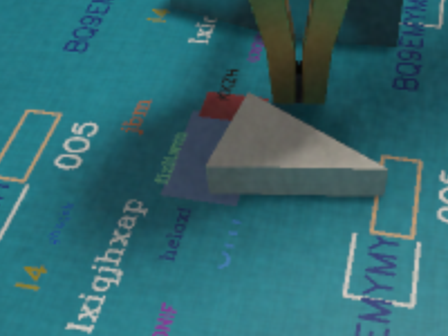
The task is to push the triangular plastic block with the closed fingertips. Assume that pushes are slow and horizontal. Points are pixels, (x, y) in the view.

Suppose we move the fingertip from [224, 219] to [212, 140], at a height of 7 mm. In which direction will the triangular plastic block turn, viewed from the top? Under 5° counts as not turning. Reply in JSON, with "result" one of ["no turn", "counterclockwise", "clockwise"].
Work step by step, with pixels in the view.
In the view, it goes mostly up.
The center of mass is at [279, 154].
The push's line passes left of the center of mass.
Pushing up, left of the center of mass, turns it clockwise.
Answer: {"result": "clockwise"}
